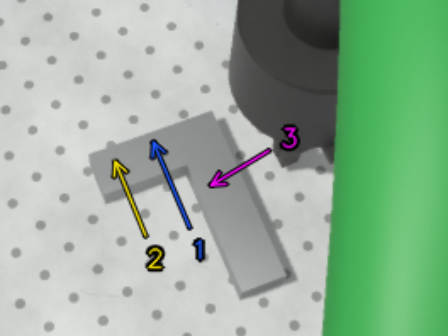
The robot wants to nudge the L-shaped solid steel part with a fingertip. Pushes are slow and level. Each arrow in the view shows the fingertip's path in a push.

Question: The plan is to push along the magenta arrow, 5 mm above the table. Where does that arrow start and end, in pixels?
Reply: From [269, 150] to [211, 185]

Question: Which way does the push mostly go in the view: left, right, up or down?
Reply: left

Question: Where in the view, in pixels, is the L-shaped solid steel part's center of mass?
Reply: [197, 191]

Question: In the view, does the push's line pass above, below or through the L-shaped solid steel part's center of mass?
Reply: Through it

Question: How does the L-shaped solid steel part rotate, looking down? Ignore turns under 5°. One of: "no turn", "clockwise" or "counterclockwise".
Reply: no turn
